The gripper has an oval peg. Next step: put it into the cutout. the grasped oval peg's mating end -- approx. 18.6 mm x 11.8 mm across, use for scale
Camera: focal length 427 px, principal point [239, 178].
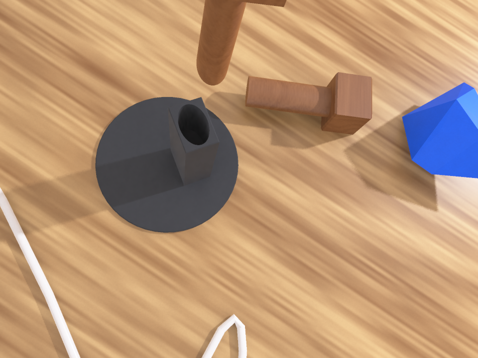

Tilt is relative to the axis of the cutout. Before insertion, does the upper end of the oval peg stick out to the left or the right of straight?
right

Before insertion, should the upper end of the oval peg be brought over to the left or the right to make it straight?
left

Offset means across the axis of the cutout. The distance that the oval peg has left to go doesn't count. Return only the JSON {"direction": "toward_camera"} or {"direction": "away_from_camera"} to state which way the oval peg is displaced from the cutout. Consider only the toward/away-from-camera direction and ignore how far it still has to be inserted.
{"direction": "away_from_camera"}

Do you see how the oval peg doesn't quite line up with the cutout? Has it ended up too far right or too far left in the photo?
It's ended up too far right.

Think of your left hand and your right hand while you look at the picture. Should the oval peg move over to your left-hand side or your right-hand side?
It should move over to the left-hand side.

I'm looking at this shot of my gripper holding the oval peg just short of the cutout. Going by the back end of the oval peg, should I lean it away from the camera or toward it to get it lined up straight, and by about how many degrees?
Toward the camera, 4°

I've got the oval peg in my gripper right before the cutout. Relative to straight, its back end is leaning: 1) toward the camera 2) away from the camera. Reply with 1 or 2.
2

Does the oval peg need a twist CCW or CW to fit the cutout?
It needs a 23° twist CCW.

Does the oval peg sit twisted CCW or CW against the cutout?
It sits twisted 23° CW.

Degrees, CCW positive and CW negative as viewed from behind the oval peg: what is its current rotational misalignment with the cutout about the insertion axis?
-23°
